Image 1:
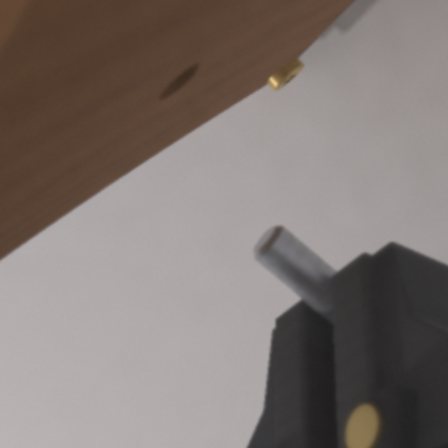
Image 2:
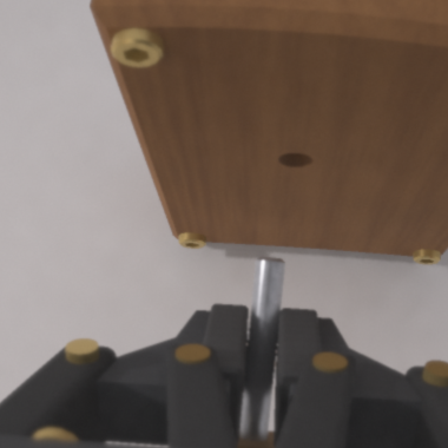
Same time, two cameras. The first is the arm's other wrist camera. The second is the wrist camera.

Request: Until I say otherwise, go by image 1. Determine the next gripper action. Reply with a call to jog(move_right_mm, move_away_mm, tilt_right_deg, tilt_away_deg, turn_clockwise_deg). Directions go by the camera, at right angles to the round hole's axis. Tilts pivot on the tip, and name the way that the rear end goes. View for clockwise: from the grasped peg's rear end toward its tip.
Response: jog(4.3, 0.0, -8, -13, 0)

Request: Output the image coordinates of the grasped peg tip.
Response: (263, 238)

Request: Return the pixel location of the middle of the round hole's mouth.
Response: (180, 81)

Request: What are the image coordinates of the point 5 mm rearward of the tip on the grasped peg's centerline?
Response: (299, 268)

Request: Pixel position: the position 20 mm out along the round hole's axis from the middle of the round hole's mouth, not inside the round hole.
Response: (303, 221)

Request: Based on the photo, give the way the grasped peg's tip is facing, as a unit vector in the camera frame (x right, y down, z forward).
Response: [-0.72, -0.60, -0.35]

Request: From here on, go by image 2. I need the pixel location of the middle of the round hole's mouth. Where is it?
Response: (295, 160)

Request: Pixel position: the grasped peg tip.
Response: (270, 257)

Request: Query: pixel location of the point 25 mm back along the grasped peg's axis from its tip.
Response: (255, 412)

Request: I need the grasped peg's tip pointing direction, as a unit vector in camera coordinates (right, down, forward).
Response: [0.10, -0.98, -0.16]

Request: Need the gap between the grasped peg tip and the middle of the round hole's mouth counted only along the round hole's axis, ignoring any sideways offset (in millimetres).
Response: 19 mm

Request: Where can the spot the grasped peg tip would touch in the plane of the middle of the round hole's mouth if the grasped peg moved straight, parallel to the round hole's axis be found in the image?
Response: (277, 151)

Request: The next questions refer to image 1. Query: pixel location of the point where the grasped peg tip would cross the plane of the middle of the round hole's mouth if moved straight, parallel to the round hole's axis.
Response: (149, 108)
